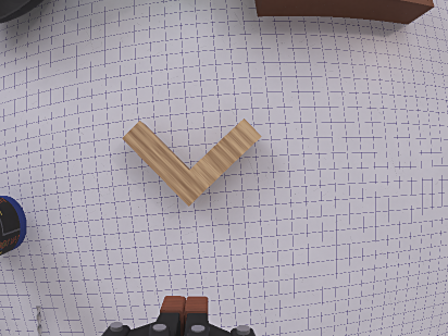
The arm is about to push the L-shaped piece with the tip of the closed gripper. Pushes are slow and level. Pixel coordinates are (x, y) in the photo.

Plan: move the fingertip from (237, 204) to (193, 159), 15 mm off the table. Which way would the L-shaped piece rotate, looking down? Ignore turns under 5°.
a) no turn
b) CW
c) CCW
a
